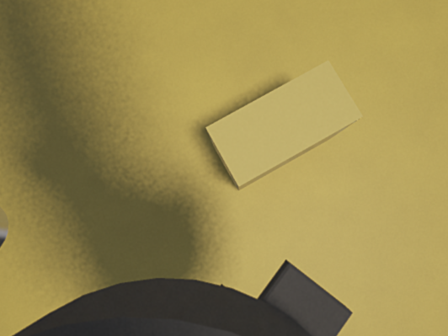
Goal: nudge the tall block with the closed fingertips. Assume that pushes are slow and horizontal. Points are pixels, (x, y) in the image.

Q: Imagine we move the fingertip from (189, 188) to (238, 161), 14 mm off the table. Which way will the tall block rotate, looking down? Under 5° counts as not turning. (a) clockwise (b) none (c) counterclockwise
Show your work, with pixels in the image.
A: In the image, it goes mostly right.
The center of mass is at (277, 134). Projected to the push's height, it's at (273, 140).
The push's line passes through the center of mass.
Pushing right, through the center of mass, slides it with almost no turn.
Answer: b
